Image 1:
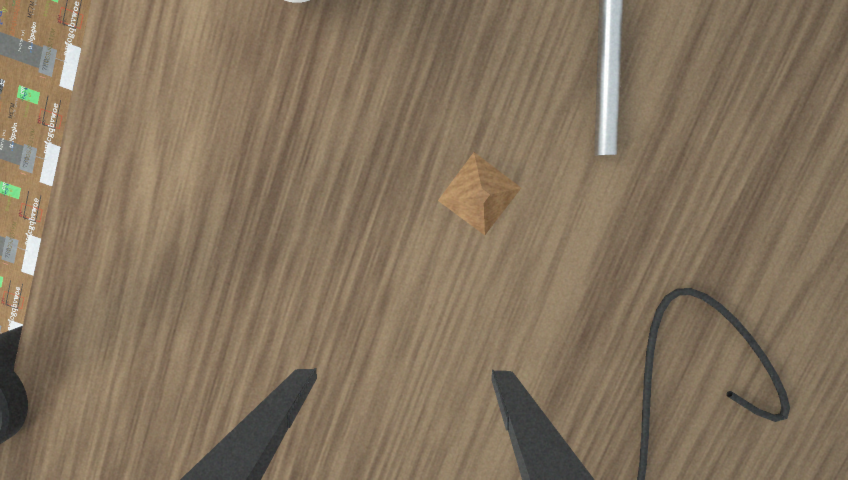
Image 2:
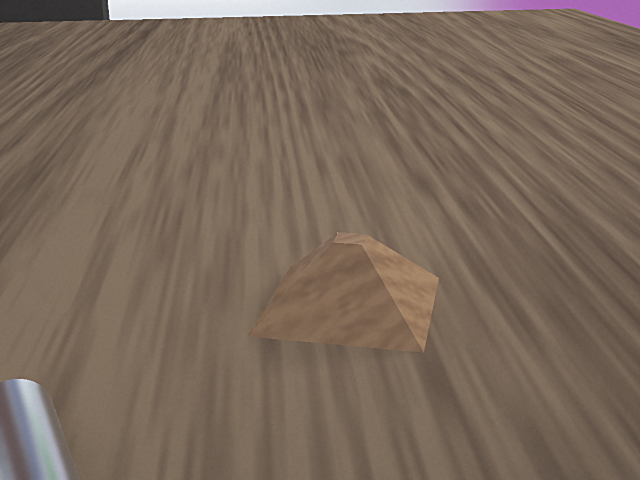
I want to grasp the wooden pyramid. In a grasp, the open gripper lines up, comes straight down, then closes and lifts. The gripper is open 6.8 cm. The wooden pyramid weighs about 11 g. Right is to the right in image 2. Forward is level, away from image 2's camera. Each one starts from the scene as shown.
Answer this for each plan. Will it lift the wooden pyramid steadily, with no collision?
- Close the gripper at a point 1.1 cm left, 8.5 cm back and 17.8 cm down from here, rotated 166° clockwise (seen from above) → No.
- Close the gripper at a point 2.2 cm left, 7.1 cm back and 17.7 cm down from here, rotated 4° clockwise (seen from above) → No.
